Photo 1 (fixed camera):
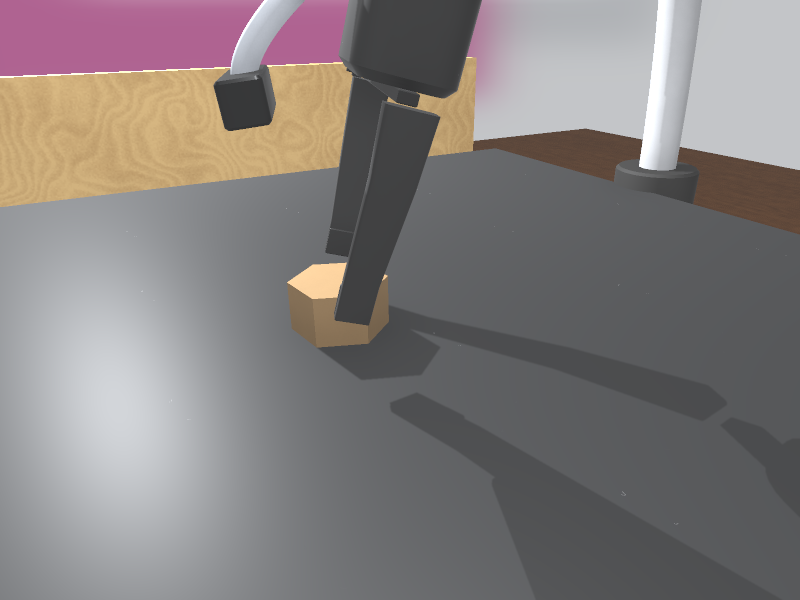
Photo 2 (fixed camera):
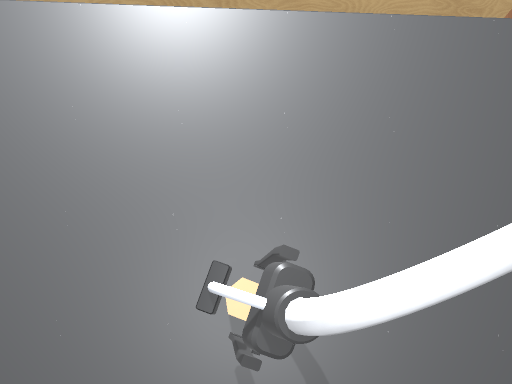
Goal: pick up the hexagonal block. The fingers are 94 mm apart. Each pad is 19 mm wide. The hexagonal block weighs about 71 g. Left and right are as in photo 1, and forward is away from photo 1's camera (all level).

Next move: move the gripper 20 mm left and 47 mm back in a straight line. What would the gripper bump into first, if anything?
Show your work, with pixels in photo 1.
Path of the gripper's tip: (344, 282) to (299, 317)
Height above the table: 30 mm to 30 mm
After 23 mm, a finger hits the hexagonal block at (312, 265).
Answer: The hexagonal block
